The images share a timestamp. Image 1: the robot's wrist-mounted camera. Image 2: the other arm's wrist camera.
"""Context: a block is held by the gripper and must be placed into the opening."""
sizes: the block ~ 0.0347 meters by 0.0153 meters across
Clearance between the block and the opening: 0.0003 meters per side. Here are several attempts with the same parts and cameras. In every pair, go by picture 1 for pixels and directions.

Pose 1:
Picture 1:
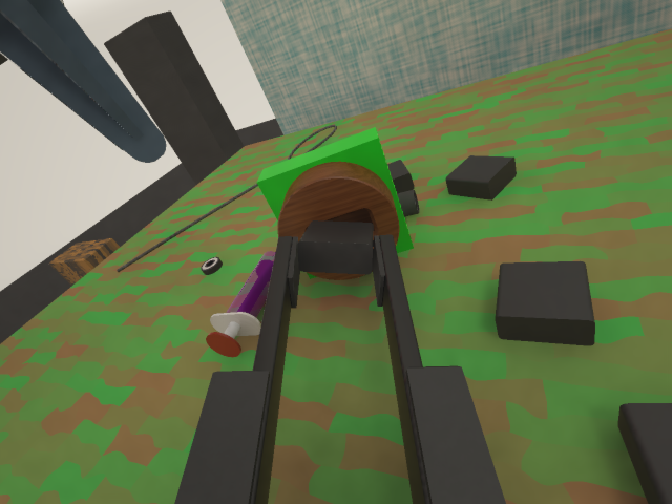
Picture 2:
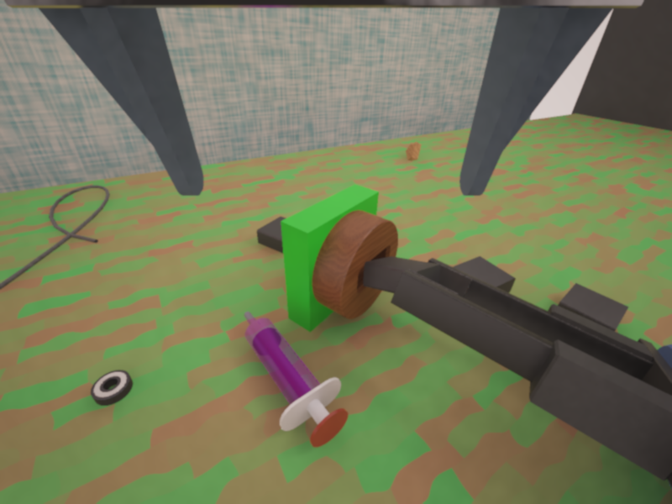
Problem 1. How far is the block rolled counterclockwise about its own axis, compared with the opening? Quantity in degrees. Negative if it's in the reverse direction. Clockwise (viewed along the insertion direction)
-21
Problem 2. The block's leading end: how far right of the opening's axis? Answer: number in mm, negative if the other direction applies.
0
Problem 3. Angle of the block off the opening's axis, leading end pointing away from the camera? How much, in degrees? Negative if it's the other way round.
14

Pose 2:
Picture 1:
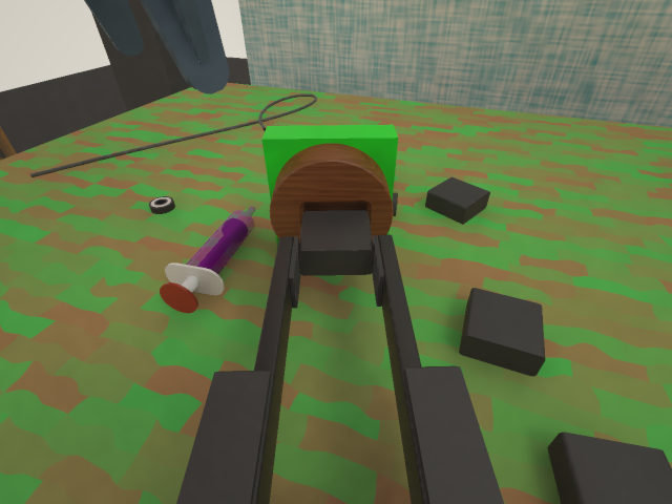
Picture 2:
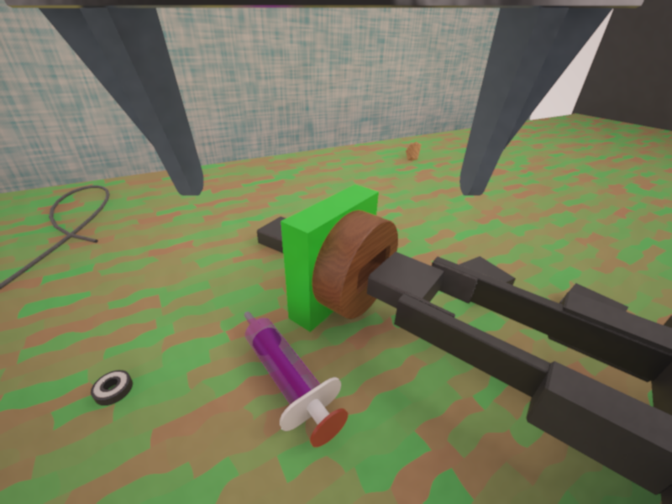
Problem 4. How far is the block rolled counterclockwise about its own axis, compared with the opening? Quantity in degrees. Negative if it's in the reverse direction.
0
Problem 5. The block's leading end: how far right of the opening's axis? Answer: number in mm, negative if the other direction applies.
0
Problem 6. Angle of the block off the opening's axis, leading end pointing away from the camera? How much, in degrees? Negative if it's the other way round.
0

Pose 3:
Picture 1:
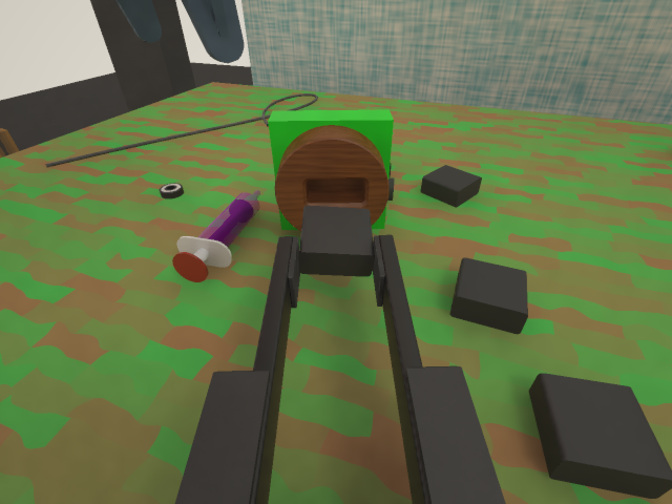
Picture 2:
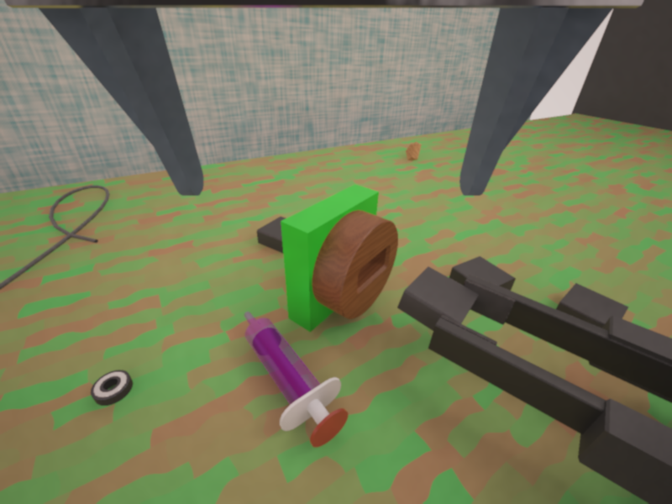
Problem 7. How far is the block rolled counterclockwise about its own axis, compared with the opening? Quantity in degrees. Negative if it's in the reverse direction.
-5
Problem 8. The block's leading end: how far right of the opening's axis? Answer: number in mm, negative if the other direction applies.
0
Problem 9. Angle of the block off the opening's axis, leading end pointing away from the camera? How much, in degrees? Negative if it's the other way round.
-8

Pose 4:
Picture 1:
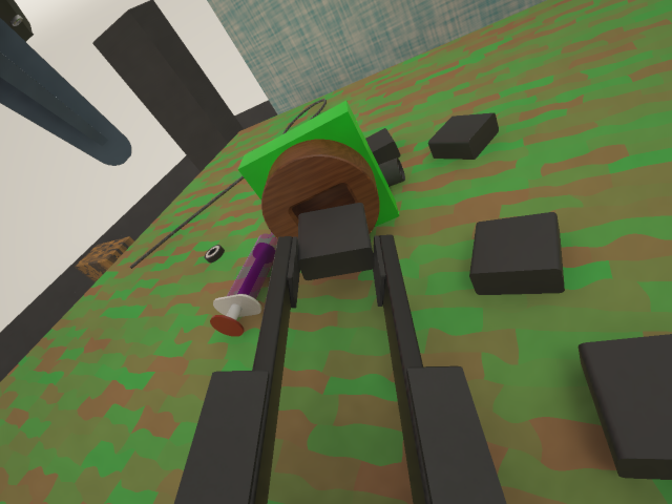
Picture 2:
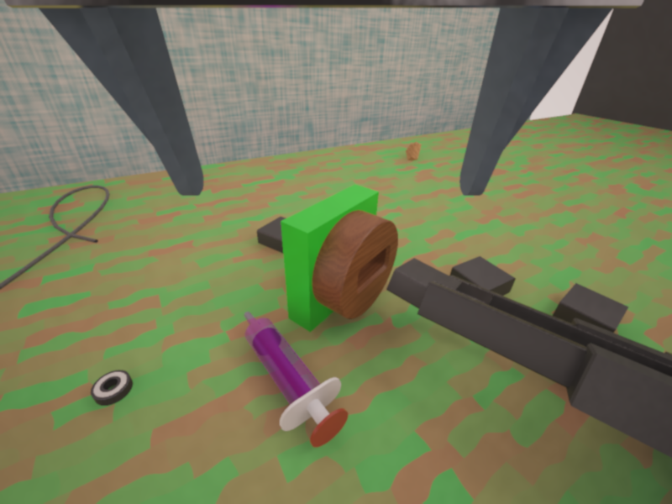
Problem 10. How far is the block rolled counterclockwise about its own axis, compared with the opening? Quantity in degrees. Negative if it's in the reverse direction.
-17
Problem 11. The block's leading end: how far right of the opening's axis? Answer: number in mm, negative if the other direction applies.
5
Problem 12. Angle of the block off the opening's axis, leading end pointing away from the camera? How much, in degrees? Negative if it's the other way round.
-6
